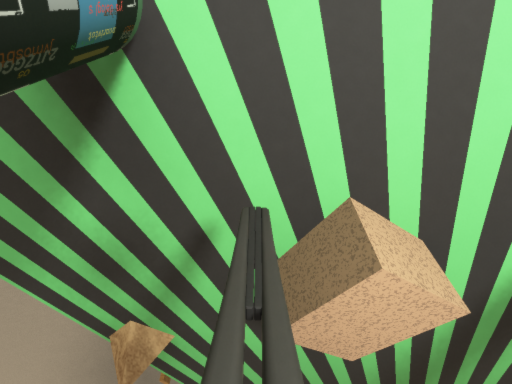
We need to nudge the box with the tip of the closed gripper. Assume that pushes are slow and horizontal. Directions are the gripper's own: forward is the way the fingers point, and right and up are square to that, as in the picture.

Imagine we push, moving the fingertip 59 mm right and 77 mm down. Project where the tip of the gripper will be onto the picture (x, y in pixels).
(351, 307)

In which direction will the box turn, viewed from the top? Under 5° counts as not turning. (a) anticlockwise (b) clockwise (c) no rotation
c

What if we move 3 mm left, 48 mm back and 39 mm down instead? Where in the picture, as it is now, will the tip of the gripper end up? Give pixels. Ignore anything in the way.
(243, 381)

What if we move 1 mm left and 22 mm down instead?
(252, 247)

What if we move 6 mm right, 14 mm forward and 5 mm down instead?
(268, 201)

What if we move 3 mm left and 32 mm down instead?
(248, 260)
